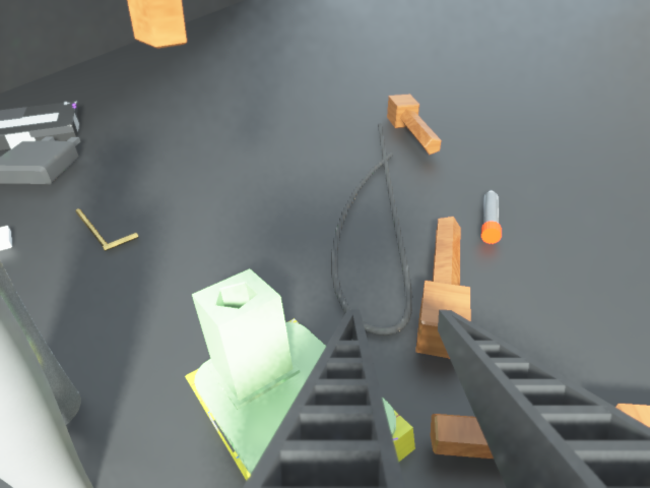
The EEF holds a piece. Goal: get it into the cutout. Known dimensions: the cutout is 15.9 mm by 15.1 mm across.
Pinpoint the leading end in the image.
(163, 40)

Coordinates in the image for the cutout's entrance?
(235, 295)

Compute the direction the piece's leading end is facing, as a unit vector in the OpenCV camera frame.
[-0.07, 0.74, 0.67]

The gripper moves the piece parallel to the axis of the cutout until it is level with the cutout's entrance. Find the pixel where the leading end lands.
(226, 293)

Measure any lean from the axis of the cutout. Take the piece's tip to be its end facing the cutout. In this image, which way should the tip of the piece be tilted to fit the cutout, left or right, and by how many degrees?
Right, 5 degrees

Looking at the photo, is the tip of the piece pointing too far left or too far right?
It's pointing too far left.

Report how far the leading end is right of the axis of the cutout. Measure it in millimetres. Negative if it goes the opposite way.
-3.0

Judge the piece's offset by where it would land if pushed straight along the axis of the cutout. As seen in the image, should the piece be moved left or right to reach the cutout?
Right

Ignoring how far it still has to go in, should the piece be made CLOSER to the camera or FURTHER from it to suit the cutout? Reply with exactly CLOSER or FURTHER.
CLOSER

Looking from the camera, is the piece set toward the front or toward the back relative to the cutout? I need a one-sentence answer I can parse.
It is set toward the back.

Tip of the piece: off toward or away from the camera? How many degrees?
Away, 14°

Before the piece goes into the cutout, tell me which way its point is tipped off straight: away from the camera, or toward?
Away

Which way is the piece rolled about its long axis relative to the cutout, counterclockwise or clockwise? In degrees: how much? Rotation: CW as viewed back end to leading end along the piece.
clockwise, 18 deg
